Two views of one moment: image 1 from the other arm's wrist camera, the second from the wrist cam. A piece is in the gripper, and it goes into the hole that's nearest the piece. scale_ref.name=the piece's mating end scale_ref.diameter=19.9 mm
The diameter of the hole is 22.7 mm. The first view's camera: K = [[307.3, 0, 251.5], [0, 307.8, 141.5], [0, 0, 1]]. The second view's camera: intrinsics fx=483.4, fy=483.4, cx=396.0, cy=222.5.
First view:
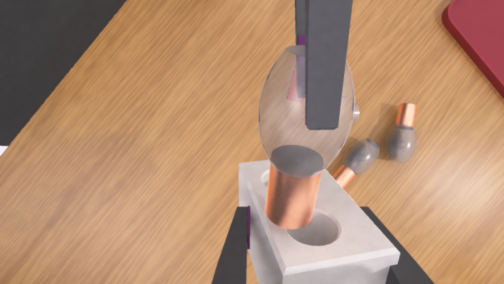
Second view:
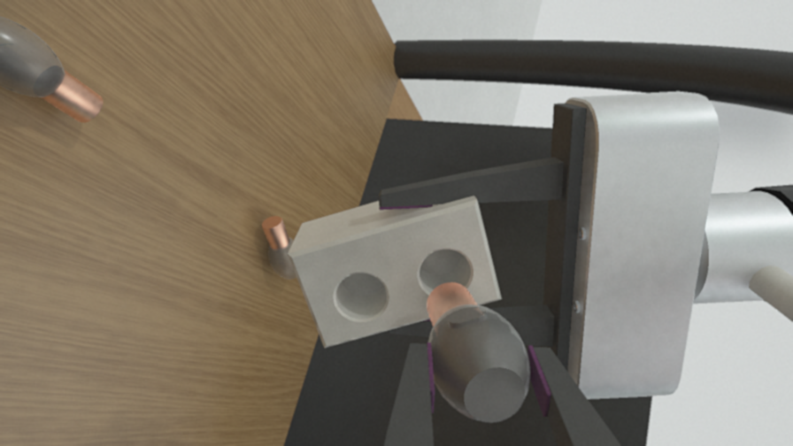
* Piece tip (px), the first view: (288, 212)
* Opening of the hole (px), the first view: (312, 225)
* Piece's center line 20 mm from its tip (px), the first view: (294, 173)
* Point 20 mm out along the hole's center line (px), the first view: (316, 186)
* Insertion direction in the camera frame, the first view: [-0.01, 0.91, 0.43]
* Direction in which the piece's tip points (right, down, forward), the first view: [-0.07, 0.87, 0.48]
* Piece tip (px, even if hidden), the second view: (449, 303)
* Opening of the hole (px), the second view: (445, 274)
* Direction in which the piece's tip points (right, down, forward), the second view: [-0.10, -0.25, 0.96]
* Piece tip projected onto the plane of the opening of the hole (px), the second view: (446, 296)
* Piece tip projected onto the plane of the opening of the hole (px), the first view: (287, 225)
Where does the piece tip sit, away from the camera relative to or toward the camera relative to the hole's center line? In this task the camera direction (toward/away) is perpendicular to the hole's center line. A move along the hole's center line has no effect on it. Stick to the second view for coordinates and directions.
Away
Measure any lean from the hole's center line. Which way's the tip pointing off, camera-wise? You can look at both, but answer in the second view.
Away from the camera.
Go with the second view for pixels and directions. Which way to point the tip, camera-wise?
Toward the camera.
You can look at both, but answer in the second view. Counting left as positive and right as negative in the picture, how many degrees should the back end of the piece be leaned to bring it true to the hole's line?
4.6°
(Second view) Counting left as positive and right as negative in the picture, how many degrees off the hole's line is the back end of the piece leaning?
-4.6°
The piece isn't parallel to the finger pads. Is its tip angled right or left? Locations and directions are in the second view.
Left
